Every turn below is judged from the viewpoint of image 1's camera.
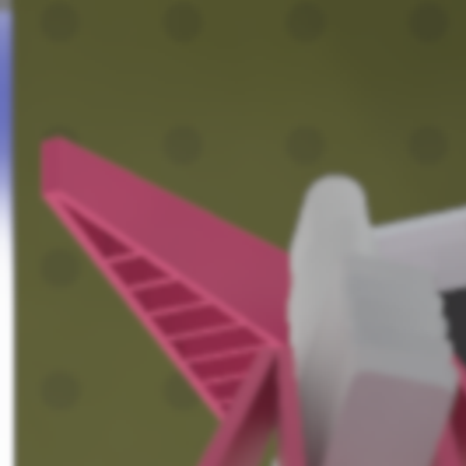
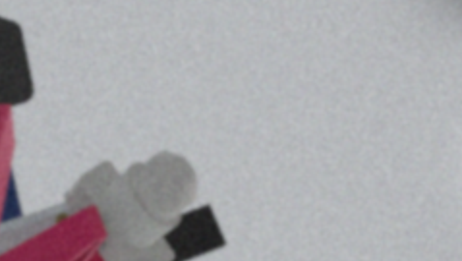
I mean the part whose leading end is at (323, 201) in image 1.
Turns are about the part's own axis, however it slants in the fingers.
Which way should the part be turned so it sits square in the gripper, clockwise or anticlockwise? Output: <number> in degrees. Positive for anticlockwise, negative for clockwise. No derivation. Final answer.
13
